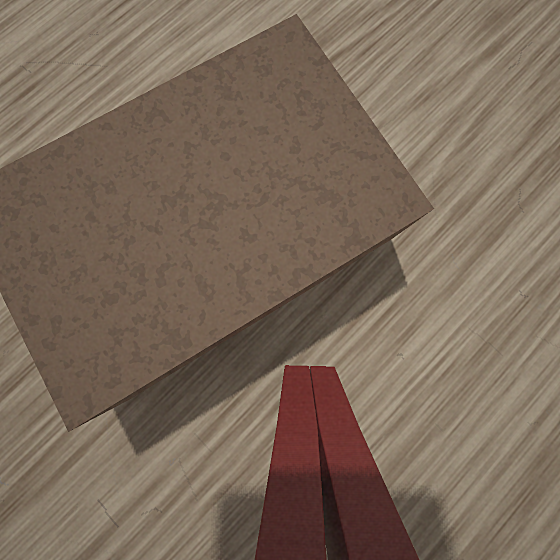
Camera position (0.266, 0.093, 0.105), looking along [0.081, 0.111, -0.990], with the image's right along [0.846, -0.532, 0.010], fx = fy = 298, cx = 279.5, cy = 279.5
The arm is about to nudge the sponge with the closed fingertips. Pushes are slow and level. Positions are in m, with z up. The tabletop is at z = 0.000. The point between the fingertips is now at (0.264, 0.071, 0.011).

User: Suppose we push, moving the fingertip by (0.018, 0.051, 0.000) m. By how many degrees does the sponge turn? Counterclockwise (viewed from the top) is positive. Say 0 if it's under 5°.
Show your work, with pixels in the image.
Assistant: The push goes from (308, 387) to (268, 221).
In the image, it goes mostly up.
The center of mass is at (207, 220). Projected to the push's height, it's at (210, 224).
The push's line passes right of the center of mass.
Pushing up, right of the center of mass, turns it counterclockwise.
Answer: 23
